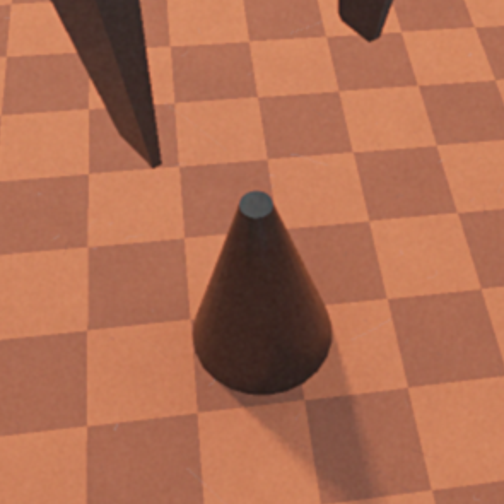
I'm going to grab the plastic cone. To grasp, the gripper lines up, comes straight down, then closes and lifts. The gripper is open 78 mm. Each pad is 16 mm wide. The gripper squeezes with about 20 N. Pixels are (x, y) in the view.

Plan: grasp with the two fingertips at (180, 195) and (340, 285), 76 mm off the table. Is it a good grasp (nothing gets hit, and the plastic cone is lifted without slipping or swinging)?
Yes
